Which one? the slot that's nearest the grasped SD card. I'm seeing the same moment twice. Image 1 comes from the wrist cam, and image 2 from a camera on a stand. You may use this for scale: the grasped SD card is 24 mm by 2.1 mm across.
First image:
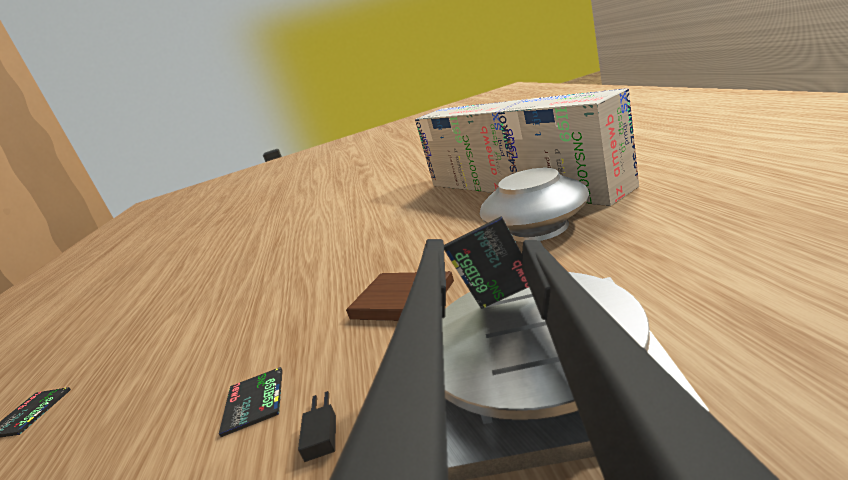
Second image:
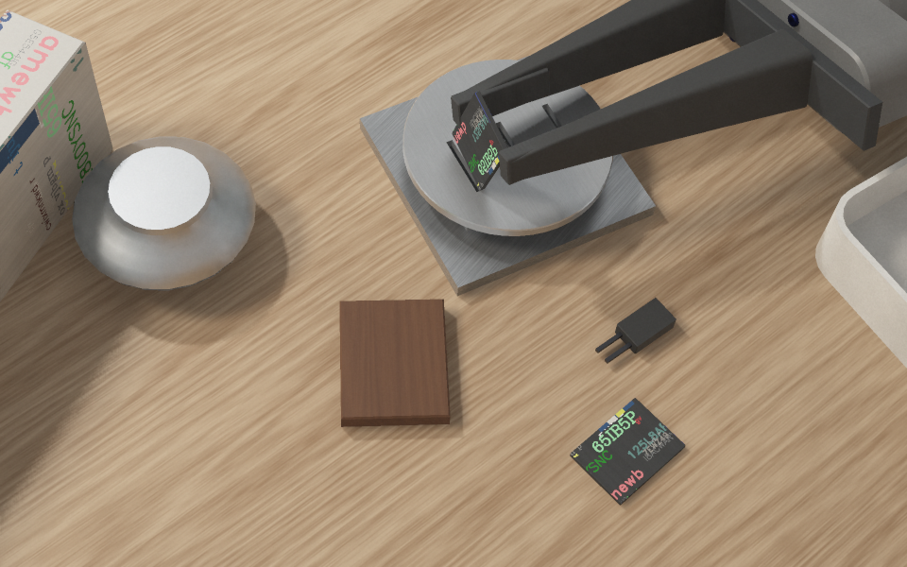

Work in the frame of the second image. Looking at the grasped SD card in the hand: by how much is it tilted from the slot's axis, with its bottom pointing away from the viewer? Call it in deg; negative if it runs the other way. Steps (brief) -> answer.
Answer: Bottom at (468, 161)
30 mm back along its center line: (490, 124)
If it were straight, that would be at (473, 110)
The difference has a component of 10.2 px toward the viewer
At about 2.33 px/mm, that's 10.2 / 2.33 = 4.4 mm
Its tail end leans asin(4.4 / 30) = 8° that way, so its bottom points away from the viewer
Answer: 8

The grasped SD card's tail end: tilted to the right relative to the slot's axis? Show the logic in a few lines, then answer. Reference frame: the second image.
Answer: Bottom at (468, 161)
30 mm back along its center line: (490, 124)
If it were straight, that would be at (473, 110)
The difference has a component of 18.6 px to the right
At about 2.91 px/mm, that's 18.6 / 2.91 = 6.4 mm
Its tail end leans asin(6.4 / 30) = 12° that way, so its bottom points to the left
Answer: yes

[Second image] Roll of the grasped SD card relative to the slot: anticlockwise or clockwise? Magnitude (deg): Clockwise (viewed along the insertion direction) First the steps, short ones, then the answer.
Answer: Across its bottom, its midline runs from (454, 132) to (482, 189)
Matched to the slot, that would run from (454, 132) to (482, 189)
So it's rolled about 0°
Answer: 0°
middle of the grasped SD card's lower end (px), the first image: (508, 295)
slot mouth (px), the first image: (511, 300)
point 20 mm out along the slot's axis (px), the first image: (500, 255)
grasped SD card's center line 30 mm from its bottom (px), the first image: (474, 236)
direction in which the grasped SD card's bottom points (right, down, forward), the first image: [0.49, 0.76, 0.42]
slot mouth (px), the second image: (464, 165)
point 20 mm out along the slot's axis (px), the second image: (467, 132)
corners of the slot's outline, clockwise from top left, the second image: (446, 142), (452, 139), (482, 189), (476, 192)
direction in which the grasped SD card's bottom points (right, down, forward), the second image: [-0.25, 0.35, 0.90]
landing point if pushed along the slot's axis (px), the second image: (467, 165)
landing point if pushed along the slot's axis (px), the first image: (510, 301)
